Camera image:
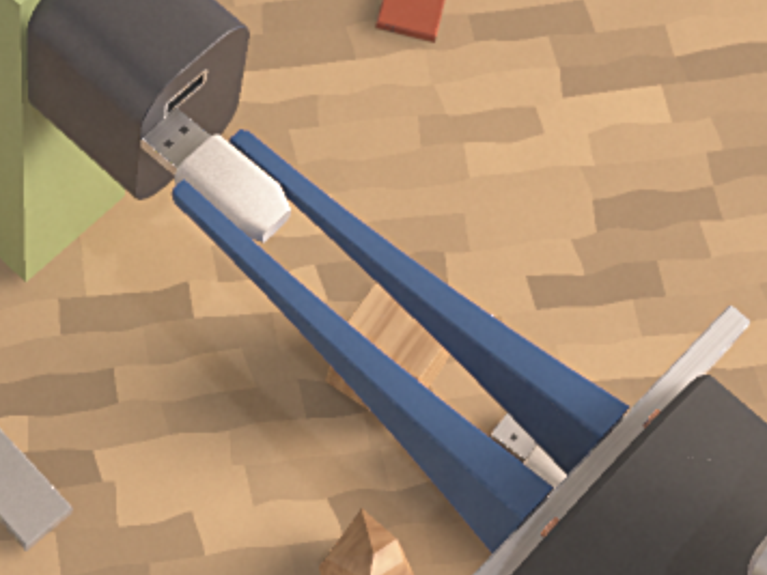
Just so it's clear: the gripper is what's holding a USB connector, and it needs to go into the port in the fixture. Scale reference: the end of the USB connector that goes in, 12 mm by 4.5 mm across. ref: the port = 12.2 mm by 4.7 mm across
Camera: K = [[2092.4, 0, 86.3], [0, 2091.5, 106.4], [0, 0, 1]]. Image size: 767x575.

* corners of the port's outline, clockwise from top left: (167, 103), (204, 72), (202, 82), (166, 113)
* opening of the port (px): (185, 93)
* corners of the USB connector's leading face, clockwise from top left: (140, 137), (176, 106), (175, 116), (140, 147)
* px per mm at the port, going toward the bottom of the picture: 4.2
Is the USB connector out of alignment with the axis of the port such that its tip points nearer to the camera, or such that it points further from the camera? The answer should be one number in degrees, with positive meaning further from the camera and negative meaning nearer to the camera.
1
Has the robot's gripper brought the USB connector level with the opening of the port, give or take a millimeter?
yes
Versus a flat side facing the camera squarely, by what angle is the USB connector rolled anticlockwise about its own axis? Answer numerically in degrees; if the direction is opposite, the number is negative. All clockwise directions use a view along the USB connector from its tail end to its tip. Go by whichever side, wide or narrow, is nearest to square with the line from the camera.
-24
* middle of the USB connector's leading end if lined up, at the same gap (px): (186, 94)
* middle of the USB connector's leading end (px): (158, 127)
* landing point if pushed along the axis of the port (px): (157, 126)
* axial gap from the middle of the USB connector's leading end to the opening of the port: 0.3 mm
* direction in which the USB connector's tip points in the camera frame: [-0.71, -0.60, 0.36]
